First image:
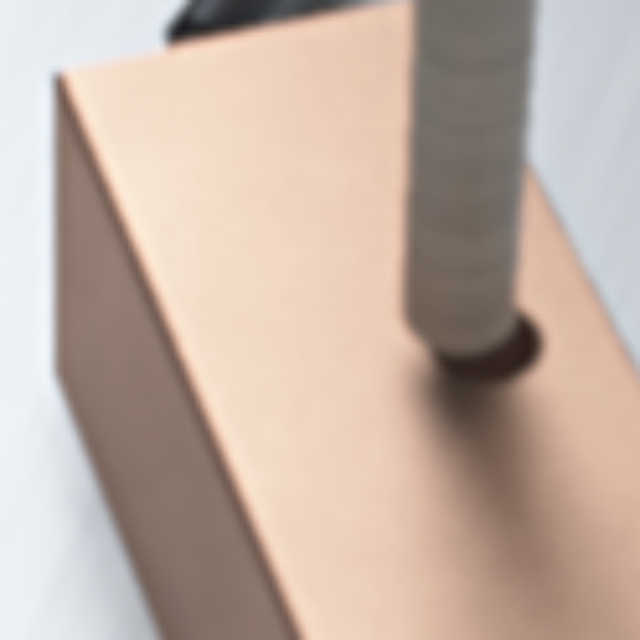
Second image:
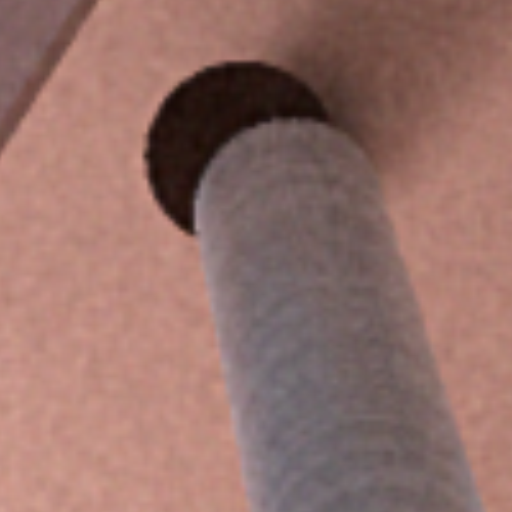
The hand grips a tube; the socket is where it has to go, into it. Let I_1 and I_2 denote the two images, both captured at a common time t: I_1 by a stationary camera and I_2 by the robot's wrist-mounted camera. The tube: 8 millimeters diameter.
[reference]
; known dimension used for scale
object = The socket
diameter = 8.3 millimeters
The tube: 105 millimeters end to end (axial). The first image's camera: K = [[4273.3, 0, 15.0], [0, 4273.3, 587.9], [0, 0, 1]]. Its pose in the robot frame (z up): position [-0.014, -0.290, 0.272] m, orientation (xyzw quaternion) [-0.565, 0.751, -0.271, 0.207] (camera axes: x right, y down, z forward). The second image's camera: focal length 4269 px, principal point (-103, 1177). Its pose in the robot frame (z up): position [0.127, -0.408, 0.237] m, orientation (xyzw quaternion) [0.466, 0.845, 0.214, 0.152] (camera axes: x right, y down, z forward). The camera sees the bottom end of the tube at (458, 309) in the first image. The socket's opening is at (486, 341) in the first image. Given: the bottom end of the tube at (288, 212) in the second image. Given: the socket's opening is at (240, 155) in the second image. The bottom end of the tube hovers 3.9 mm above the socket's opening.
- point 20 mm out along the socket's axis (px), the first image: (510, 131)
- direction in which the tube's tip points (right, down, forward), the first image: [0.05, 0.61, 0.79]
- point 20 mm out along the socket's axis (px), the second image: (246, 308)
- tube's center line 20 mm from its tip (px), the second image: (329, 374)
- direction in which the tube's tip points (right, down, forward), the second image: [0.00, -0.51, 0.86]
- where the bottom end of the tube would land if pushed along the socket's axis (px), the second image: (286, 184)
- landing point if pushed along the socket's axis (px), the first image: (453, 348)
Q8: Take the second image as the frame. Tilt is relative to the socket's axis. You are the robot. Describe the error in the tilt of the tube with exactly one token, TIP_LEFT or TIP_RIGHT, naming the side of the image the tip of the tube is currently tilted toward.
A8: TIP_LEFT
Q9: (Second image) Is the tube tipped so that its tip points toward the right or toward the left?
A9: Its tip points toward the left.
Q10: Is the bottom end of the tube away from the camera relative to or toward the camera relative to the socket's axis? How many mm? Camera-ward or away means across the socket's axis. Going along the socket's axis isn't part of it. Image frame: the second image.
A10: 1.4 mm away
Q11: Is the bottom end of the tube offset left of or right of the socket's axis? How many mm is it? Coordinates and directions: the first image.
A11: 2.2 mm left
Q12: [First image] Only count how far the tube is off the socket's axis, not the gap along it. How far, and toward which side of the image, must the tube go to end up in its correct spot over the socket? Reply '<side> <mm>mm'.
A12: right 2.2mm
